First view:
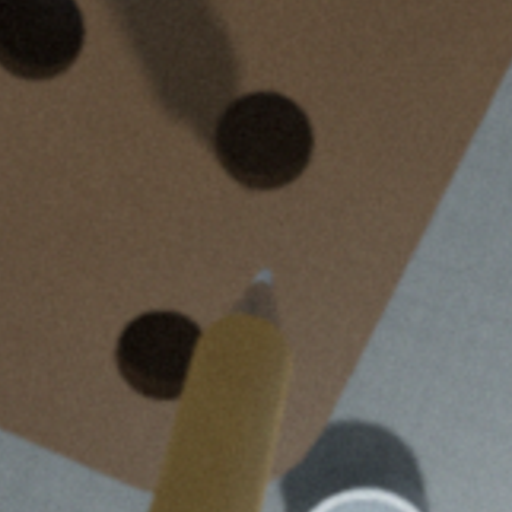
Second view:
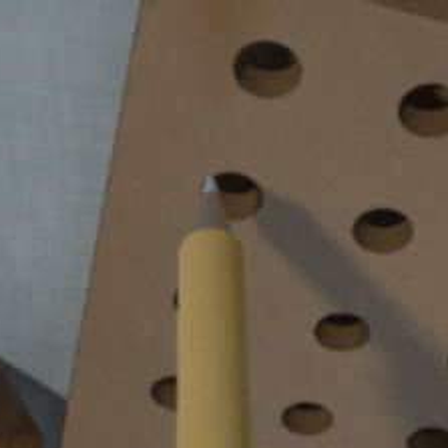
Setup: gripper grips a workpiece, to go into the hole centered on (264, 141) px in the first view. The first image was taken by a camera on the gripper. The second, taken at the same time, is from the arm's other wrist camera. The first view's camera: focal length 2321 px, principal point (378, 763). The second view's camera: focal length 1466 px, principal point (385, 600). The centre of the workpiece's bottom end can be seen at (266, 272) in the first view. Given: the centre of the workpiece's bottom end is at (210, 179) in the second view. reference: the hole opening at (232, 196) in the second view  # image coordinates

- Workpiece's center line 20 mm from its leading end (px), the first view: (244, 358)
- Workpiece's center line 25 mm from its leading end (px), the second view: (212, 276)
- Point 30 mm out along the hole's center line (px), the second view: (220, 330)
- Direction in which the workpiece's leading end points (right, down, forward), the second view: [-0.09, -0.75, 0.65]
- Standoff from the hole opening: 0.87 cm
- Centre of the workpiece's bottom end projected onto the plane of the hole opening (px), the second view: (214, 141)
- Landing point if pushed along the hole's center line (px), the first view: (265, 248)

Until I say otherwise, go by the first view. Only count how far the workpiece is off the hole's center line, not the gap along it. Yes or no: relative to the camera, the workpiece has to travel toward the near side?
Yes

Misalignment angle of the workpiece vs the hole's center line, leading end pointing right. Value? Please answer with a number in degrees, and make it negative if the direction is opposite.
+6

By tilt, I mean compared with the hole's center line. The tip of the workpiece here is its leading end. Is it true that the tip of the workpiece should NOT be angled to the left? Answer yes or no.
no

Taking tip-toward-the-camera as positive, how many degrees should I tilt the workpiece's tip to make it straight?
-7 degrees

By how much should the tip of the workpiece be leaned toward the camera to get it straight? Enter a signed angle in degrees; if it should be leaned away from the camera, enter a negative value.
-7°
